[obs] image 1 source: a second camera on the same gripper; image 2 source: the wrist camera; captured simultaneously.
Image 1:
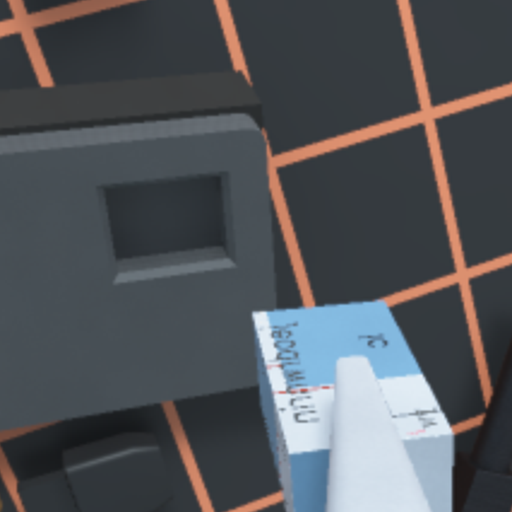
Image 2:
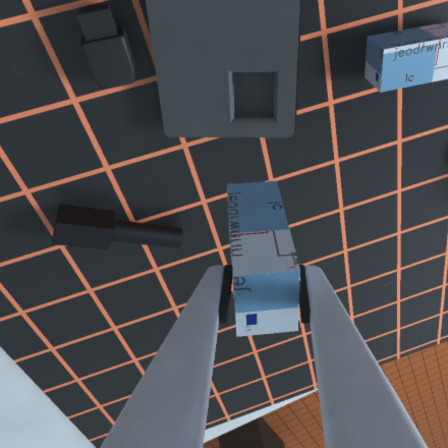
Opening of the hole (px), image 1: (170, 228)
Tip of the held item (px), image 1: (321, 354)
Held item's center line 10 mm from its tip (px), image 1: (330, 378)
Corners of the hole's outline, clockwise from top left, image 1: (104, 192), (222, 178), (229, 261), (118, 276)
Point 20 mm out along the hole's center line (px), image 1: (187, 270)
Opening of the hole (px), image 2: (253, 97)
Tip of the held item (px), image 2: (252, 208)
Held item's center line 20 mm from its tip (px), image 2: (257, 241)
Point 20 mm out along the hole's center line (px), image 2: (252, 118)
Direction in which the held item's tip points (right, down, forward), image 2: [-0.11, -0.44, 0.89]
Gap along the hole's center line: 60 mm
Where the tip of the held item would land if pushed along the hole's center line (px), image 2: (255, 127)
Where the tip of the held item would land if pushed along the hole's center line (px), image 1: (245, 215)
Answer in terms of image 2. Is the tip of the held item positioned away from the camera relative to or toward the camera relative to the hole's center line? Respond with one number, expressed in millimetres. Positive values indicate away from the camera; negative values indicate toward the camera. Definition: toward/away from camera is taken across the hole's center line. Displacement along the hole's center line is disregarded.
+17
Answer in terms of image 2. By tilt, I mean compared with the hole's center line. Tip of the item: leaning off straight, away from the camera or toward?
Away
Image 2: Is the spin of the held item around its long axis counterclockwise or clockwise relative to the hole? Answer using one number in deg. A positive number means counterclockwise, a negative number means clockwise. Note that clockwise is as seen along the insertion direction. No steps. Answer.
0.0
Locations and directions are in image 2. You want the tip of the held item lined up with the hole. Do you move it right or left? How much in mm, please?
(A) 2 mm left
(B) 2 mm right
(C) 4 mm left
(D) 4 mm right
A
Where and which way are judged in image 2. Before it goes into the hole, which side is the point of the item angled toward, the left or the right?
It's angled toward the left.
